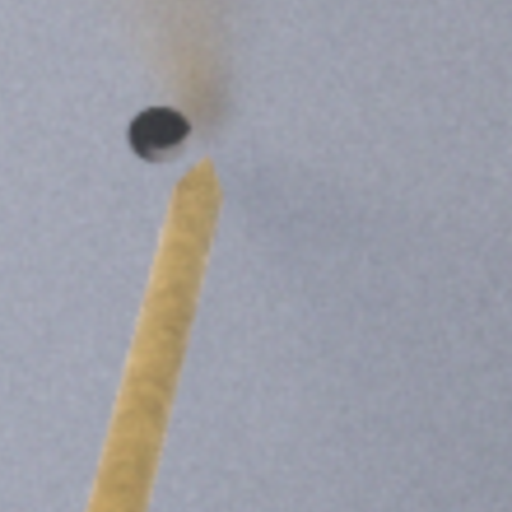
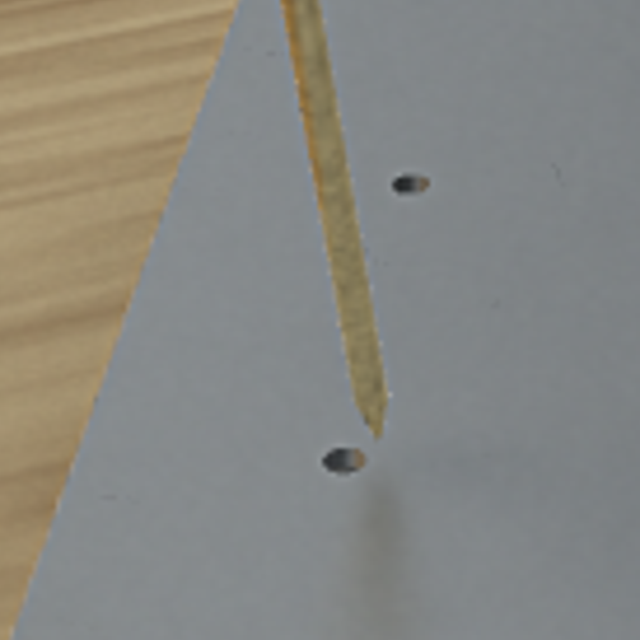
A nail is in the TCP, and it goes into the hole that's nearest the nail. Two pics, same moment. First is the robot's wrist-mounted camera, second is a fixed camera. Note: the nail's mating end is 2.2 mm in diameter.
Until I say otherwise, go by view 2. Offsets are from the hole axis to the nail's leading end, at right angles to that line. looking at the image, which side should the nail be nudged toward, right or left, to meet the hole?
left
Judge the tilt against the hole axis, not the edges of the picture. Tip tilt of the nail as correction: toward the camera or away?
As correction, the tip should be tilted 4° toward the camera.
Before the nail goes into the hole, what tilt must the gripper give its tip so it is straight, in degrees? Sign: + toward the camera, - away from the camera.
+4°
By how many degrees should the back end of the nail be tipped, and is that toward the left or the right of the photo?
5°, toward the right.
